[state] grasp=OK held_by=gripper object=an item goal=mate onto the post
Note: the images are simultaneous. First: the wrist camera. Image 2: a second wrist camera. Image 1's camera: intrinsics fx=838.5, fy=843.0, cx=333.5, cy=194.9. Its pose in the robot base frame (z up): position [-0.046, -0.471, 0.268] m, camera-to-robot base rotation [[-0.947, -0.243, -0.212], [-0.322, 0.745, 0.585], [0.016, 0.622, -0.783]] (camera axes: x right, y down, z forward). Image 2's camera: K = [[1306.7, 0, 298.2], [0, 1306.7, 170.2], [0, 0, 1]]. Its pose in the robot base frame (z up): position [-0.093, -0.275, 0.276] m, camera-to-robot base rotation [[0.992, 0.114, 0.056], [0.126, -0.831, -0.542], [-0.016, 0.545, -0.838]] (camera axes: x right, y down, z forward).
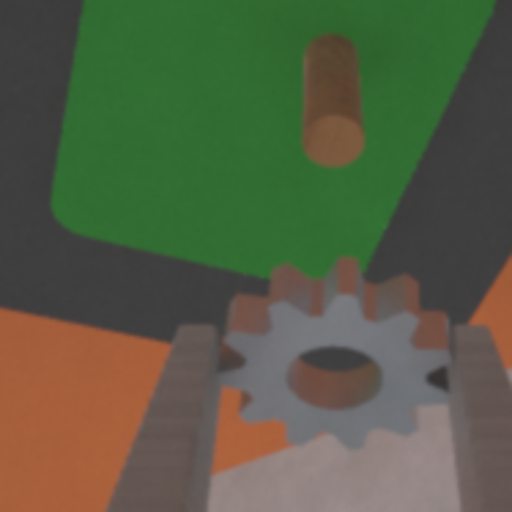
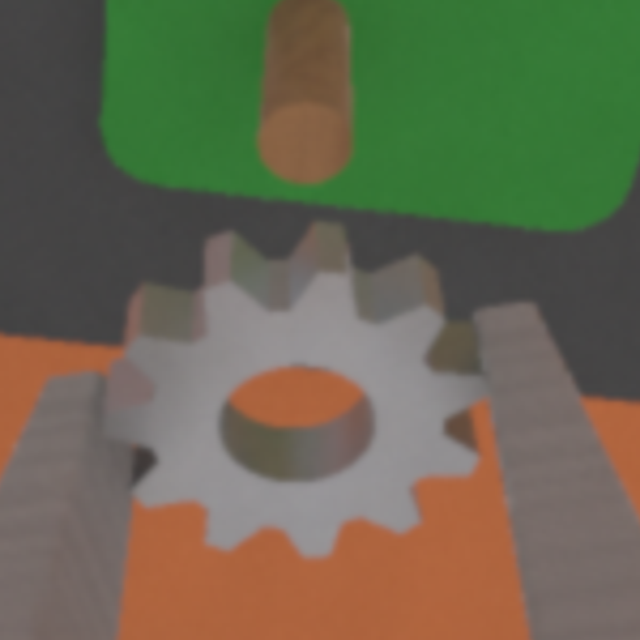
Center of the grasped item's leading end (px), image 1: (336, 341)
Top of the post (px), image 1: (333, 141)
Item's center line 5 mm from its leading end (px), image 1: (335, 363)
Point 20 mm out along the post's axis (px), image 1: (335, 199)
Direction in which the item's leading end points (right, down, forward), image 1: [0.03, -0.62, 0.78]
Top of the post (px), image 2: (305, 144)
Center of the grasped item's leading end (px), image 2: (295, 372)
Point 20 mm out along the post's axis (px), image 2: (303, 225)
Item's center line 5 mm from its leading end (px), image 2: (296, 404)
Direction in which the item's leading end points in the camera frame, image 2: [-0.03, -0.54, 0.84]
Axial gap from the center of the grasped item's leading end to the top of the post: 53 mm
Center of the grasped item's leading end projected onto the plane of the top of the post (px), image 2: (301, 117)
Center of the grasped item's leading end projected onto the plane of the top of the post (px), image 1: (331, 158)
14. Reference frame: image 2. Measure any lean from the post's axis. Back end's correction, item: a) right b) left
b
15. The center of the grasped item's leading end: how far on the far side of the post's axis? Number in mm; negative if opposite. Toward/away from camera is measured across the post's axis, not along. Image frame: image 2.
-4
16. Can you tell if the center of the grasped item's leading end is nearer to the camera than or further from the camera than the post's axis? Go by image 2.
Nearer
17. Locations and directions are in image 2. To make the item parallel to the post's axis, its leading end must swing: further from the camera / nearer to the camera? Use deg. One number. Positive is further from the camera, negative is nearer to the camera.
-1
